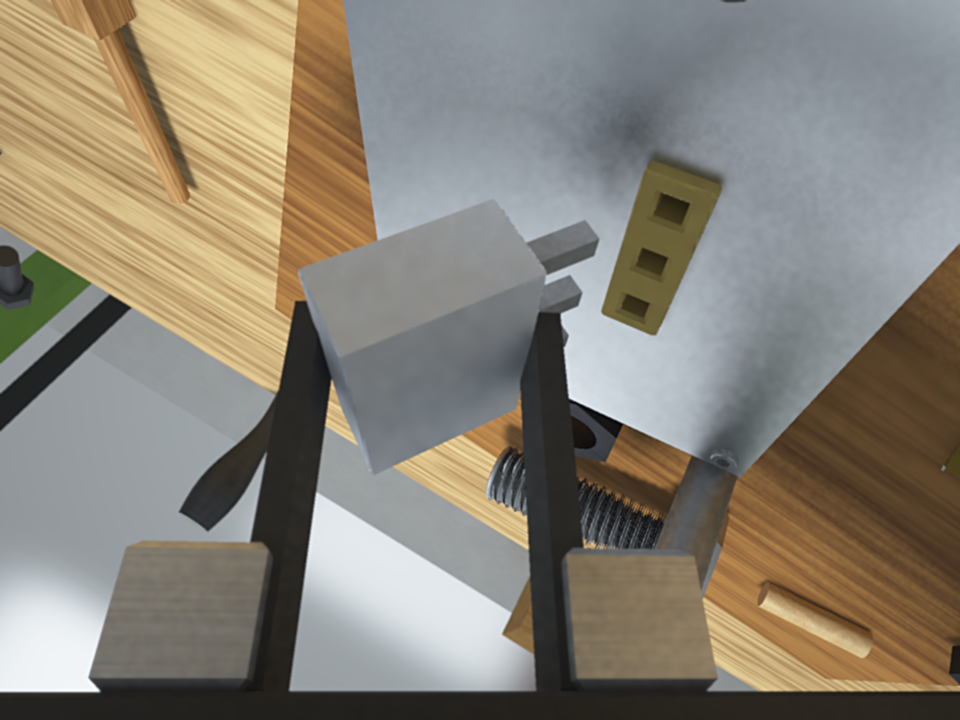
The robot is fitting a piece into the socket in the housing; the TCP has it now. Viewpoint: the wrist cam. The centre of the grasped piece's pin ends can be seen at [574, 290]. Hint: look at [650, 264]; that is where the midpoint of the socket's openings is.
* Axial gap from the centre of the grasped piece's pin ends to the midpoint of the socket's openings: 1.63 cm
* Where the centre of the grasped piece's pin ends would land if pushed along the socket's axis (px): [614, 222]
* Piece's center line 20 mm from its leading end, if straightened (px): [515, 390]

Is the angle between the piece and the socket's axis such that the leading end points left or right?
Right

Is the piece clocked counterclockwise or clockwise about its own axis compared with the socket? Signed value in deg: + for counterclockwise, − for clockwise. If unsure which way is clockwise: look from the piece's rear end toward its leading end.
-3

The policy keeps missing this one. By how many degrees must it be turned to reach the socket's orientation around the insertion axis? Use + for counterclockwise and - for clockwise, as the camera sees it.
3°

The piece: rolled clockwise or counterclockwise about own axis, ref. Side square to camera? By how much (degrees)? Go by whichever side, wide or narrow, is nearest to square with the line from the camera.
Counterclockwise, 28 deg

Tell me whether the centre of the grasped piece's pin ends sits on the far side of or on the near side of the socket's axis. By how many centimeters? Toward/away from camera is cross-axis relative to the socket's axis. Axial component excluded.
Near side, 0.48 cm

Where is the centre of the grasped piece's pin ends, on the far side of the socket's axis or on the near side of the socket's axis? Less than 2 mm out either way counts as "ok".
Near side
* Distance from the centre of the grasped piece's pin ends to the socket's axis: 0.97 cm
